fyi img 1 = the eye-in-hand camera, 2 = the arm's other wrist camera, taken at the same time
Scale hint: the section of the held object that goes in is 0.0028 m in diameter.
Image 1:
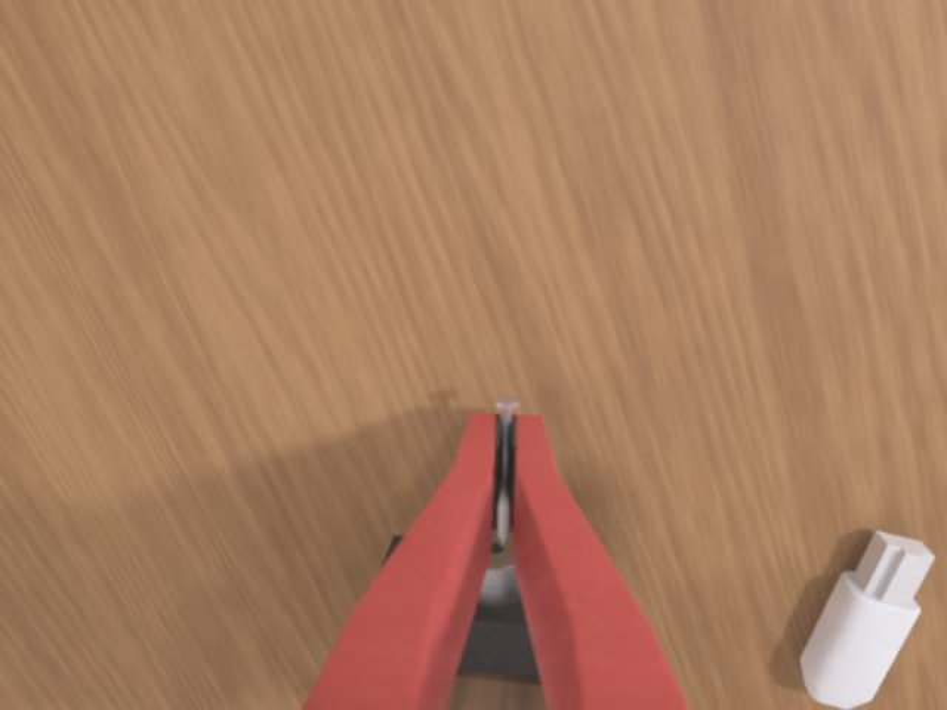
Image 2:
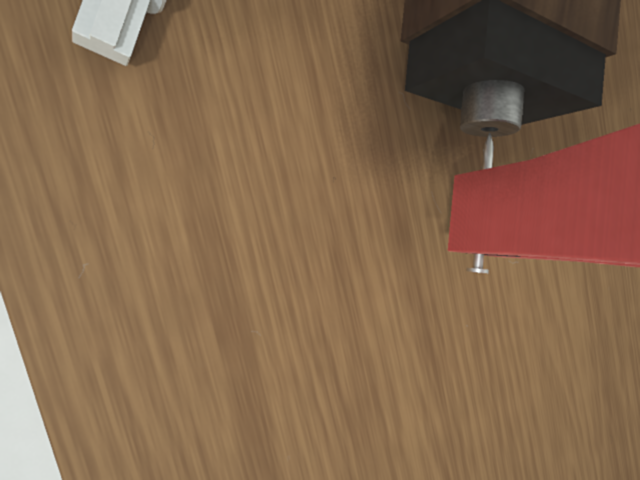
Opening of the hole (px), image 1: [494, 548]
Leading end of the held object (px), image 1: [501, 546]
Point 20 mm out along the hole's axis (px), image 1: [496, 479]
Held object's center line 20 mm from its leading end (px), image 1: [504, 476]
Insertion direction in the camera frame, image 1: [-0.01, 0.95, 0.32]
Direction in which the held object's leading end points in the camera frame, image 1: [-0.01, 0.95, 0.32]
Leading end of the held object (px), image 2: [489, 133]
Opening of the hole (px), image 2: [489, 129]
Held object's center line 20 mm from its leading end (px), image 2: [483, 201]
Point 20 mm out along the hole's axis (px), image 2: [483, 196]
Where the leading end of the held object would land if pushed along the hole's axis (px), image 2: [490, 126]
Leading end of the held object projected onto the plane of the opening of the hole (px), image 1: [501, 553]
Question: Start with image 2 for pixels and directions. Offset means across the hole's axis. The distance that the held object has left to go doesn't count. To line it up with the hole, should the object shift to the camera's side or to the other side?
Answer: the other side
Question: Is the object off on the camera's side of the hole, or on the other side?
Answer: the camera's side
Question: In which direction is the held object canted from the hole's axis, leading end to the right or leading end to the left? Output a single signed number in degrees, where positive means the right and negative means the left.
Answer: 0
